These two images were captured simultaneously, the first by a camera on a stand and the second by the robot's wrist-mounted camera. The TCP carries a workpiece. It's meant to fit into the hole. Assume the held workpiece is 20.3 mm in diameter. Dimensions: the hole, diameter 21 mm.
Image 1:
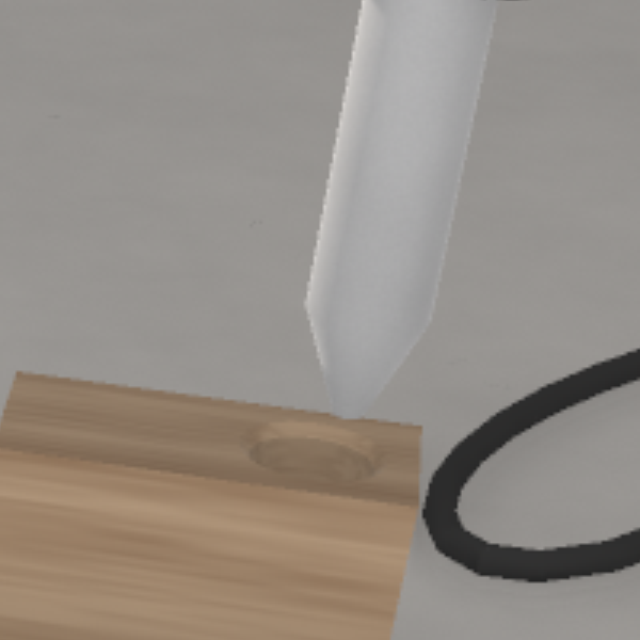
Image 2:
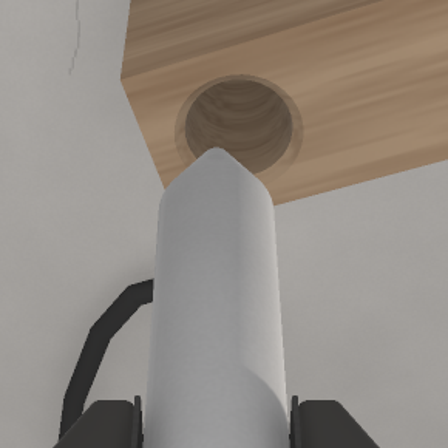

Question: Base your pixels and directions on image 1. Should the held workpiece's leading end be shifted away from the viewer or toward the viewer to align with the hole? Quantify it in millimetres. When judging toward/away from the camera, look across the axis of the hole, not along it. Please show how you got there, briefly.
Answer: Image 1: leading end at [347, 413], hole at [313, 451]
Image 2: leading end at [216, 159], hole at [238, 134]
Let g be the gap along the axis, d the offset away from image 1's camera, and s the offset to the right in image 1
s ≈ 4.4 mm
In image 1 it looks 7.0 mm out along the axis: 0.92 g + 0.39 d = 7.0
In image 2 it looks 4.3 mm out along the axis: 0.5 g + 0.84 d + 0.2 s = 4.3
Solving: g = 7.9 mm, d = -0.6 mm
Answer: 0.6 mm away
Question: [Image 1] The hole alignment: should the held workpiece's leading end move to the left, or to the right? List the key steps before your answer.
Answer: Leading end at [347, 413], hole at [313, 451]
Gap along the axis ≈ 7.8 mm
Pushed straight in, it lands at [339, 456]
Its miss has a component of 26.6 px to the right
Scale that way ≈ 6.05 px/mm
Offset = 26.6 / 6.05 = 4.4 mm
Answer: Left
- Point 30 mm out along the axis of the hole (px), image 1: [345, 284]
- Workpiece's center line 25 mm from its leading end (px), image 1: [375, 272]
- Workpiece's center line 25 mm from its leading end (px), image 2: [216, 236]
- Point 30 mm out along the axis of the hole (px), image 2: [241, 223]
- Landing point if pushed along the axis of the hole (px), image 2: [216, 138]
